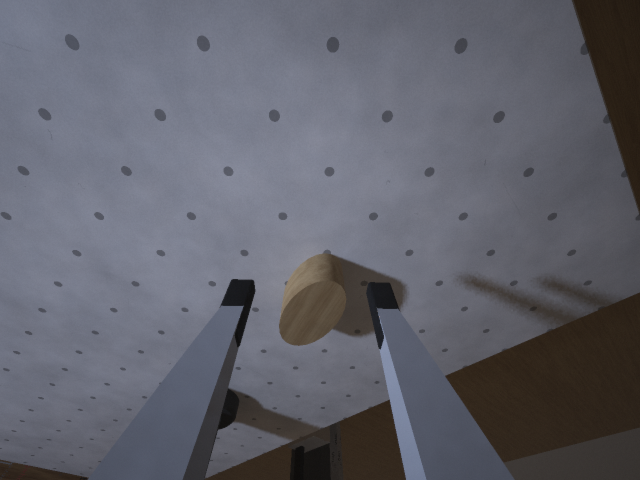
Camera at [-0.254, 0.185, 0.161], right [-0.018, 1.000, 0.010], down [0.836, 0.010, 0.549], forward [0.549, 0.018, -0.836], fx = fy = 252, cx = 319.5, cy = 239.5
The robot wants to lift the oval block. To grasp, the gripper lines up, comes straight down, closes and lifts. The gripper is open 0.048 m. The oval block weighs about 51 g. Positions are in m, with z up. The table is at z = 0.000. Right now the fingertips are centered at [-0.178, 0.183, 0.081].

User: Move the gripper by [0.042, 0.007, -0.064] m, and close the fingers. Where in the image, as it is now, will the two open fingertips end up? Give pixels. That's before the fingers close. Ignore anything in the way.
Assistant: [289, 266] and [354, 268]

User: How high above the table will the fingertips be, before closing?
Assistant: 0.017 m

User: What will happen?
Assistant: A finger catches its edge, and pushes it aside.
